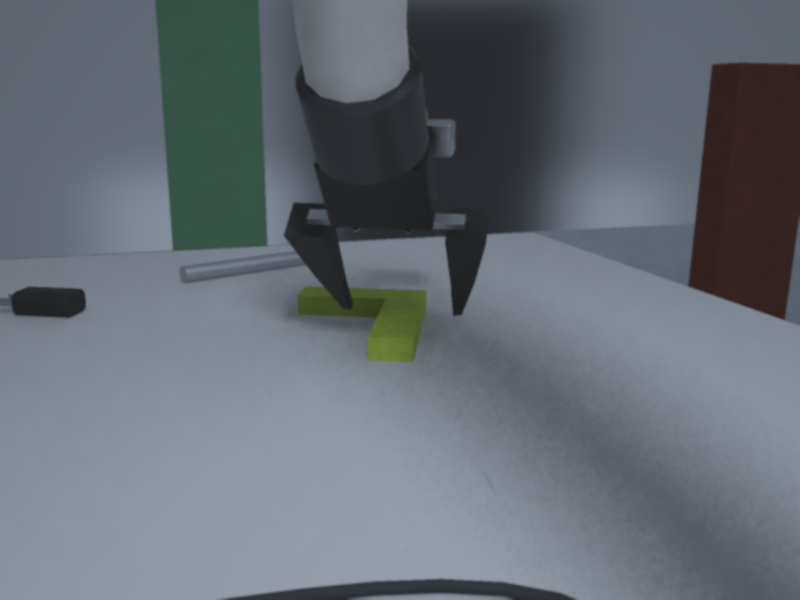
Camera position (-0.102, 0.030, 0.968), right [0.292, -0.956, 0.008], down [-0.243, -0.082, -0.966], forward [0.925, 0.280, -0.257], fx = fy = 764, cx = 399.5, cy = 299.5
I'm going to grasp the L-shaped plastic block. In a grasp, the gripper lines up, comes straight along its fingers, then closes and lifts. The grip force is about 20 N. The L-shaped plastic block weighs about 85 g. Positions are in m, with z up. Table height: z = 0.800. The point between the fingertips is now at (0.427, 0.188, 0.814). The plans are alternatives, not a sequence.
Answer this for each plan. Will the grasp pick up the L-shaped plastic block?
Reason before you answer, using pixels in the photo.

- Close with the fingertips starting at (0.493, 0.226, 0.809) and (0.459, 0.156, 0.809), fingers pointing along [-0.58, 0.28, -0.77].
Open fingertips: (381, 291) and (452, 308)
Their height above the table: 0.009 m
Way in: clear.
The fingers overlap it by 0.011 m from their tips.
They meet a corner or a slope.
That's too steep for friction to hold.
Answer: No

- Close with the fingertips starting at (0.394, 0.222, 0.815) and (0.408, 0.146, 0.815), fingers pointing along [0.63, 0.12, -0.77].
Open fingertips: (344, 315) and (450, 319)
Their height above the table: 0.015 m
Way in: clear.
The fingers overlap it by 0.004 m from their tips.
Width at the pads: 0.029 m
Once gripped, the pads press on it head-on.
Weight: about 85 g
Center of mass: (379, 314)
The pads can hold that.
Answer: Yes

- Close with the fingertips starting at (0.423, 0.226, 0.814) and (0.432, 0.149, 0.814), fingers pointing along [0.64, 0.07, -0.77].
Open fingertips: (352, 306) and (453, 312)
Their height above the table: 0.014 m
Way in: clear.
The fingers overlap it by 0.005 m from their tips.
Width at the pads: 0.030 m
Once gripped, the pads press on it about 5° from head-on.
Weight: about 85 g
Center of mass: (379, 314)
The pads can hold that.
Answer: Yes
